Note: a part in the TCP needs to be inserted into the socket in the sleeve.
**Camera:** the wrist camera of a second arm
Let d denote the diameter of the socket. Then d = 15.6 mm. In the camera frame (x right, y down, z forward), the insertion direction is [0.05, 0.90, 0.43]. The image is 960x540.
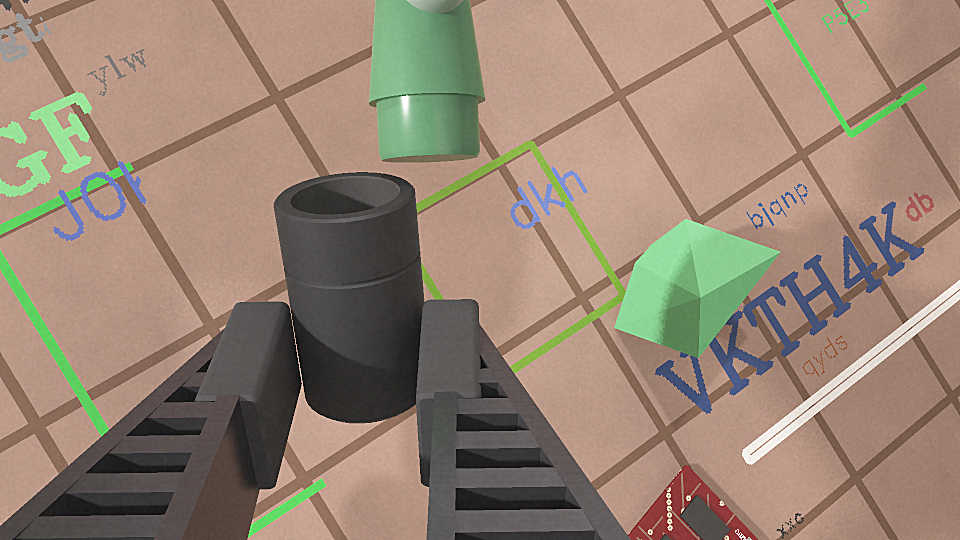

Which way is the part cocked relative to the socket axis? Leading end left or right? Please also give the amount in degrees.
Left, 3 deg
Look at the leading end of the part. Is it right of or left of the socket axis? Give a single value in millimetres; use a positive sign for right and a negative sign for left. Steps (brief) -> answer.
Leading end at (430, 158), socket at (344, 194)
Gap along the axis ≈ 2.8 mm
Pushed straight in, it lands at (431, 176)
Its miss has a component of 87.9 px right
Scale that way ≈ 6.77 px/mm
Offset = 87.9 / 6.77 = 13.0 mm
Answer: 13.0
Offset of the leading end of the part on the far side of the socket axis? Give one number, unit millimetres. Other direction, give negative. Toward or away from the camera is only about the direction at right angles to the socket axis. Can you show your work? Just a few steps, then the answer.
Leading end at (430, 158), socket at (344, 194)
Gap along the axis ≈ 2.8 mm
Pushed straight in, it lands at (431, 176)
Its miss has a component of 9.6 px farther from the camera
Scale that way ≈ 2.21 px/mm
Offset = 9.6 / 2.21 = 4.3 mm
Answer: 4.3
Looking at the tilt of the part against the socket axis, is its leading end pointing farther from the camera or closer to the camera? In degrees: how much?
Closer, 22 deg
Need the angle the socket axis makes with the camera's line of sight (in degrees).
71 deg
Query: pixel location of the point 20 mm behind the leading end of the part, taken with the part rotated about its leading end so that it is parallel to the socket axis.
(419, 21)
